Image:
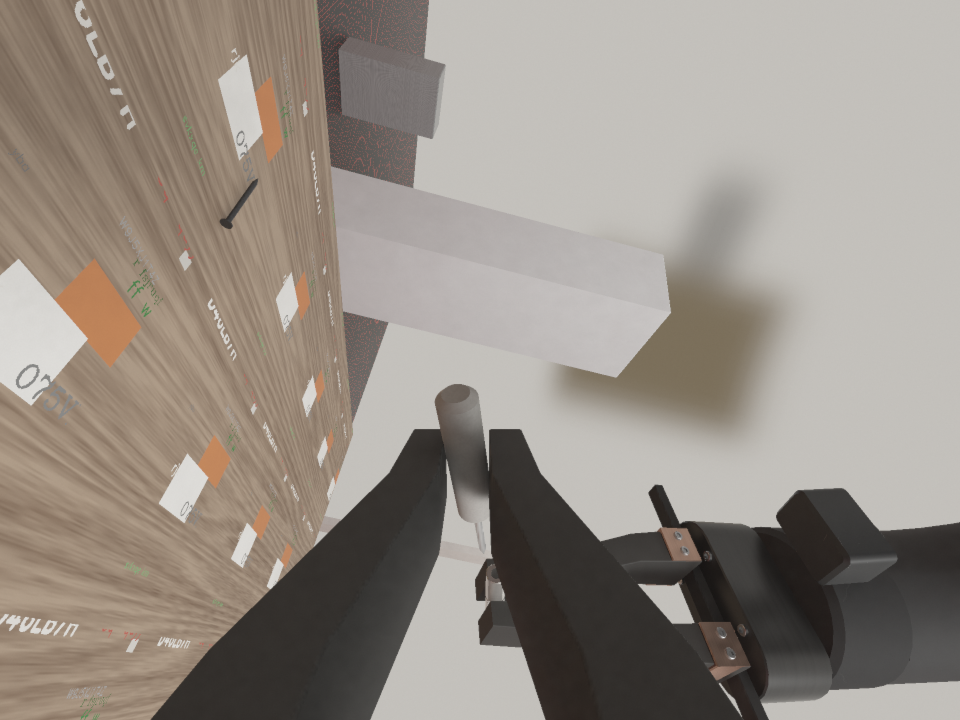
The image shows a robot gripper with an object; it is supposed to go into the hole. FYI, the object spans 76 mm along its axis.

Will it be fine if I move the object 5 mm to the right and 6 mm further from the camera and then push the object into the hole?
No. Swing the object's tail end 6 degrees to the right and 3 degrees nearer to the camera, pivoting on its leading end. Then make that move, and guide it straight in.
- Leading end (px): [483, 553]
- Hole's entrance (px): [496, 573]
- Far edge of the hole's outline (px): [496, 567]
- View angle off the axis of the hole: 25 degrees
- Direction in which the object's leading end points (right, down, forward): [0.10, 0.80, 0.59]

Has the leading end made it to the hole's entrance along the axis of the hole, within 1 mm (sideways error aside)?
No
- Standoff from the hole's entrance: 27 mm
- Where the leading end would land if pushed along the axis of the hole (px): [483, 587]
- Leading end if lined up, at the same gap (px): [498, 538]
